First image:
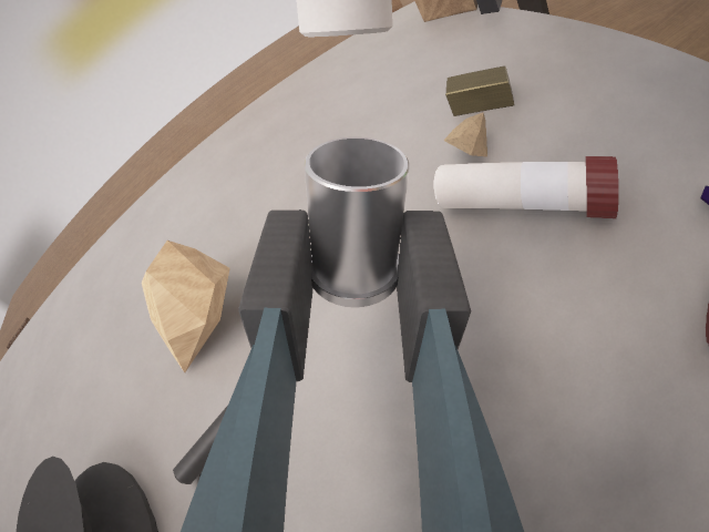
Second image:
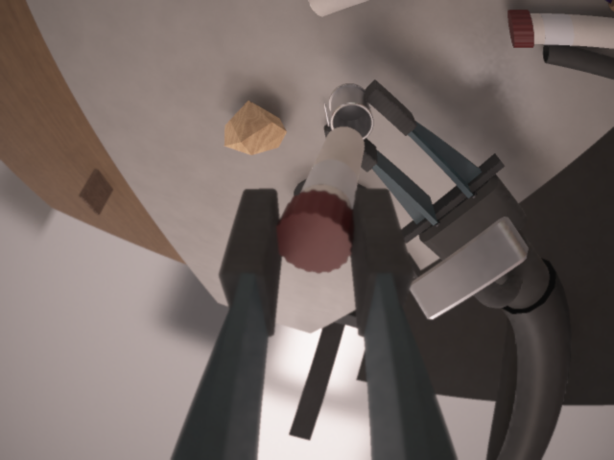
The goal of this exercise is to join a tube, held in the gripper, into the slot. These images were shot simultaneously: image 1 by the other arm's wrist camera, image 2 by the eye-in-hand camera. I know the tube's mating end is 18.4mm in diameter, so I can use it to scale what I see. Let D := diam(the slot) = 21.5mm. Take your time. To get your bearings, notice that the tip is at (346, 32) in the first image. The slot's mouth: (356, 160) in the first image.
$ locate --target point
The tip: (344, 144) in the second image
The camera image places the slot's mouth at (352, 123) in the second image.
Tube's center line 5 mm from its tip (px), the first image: (344, 8)
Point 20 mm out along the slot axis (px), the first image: (358, 76)
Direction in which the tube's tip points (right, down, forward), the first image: [0.06, 0.77, 0.63]
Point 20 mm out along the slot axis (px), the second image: (353, 138)
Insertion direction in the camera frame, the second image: [0.09, -0.64, 0.76]
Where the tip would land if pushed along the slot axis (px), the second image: (343, 122)
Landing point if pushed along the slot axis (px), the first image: (345, 151)
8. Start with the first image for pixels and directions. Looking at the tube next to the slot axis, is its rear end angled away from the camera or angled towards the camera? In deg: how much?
8° away
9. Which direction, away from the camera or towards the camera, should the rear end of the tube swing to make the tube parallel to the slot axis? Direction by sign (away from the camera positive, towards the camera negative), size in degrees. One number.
-8
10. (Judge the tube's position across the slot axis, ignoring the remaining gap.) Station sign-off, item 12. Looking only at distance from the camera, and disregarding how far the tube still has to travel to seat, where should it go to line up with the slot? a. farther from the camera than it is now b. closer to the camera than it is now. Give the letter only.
b
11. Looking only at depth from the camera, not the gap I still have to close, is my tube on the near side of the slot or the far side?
It's on the far side.
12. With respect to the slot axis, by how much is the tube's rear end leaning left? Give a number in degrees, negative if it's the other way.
4
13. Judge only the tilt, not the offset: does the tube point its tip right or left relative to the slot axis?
Right
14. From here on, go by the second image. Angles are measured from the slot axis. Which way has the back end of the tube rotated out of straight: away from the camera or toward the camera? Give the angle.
Toward the camera, 2°
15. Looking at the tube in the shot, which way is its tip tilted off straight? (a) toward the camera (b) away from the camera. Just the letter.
b
